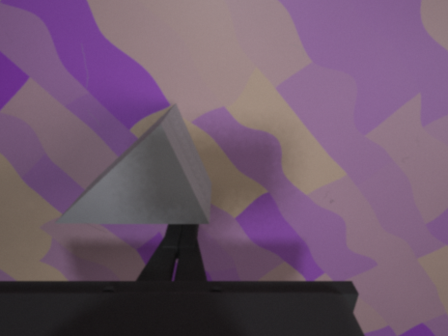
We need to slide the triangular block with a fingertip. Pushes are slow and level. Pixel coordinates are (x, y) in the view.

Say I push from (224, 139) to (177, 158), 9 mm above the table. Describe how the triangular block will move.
It slides along with almost no turn.
